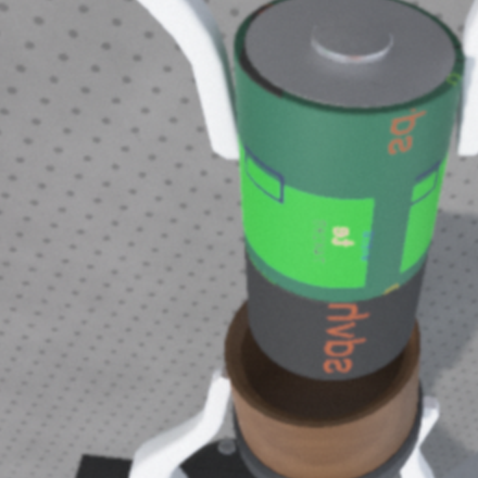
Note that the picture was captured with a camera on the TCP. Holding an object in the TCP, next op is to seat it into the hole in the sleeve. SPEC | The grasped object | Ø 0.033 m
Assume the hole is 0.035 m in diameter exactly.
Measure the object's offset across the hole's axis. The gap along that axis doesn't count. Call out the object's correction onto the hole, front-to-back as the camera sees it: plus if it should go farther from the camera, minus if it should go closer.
+2.1 mm

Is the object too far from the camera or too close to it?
Too close to the camera, by 2.1 mm.

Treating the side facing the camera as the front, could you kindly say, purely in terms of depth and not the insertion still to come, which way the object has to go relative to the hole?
Toward the back

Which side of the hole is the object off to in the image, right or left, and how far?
Right, 2.4 mm

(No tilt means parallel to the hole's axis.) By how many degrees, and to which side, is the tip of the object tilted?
5° to the left

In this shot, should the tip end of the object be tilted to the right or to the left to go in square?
It should be tilted to the right.

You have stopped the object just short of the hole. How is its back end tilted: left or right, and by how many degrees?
Right, 5°
